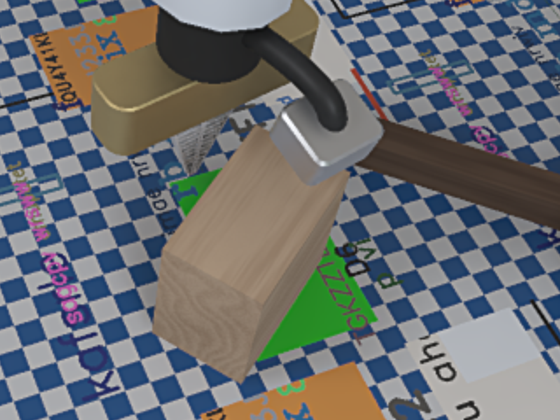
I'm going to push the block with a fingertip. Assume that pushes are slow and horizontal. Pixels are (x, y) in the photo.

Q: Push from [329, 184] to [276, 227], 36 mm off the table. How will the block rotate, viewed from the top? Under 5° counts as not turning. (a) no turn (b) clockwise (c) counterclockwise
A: a
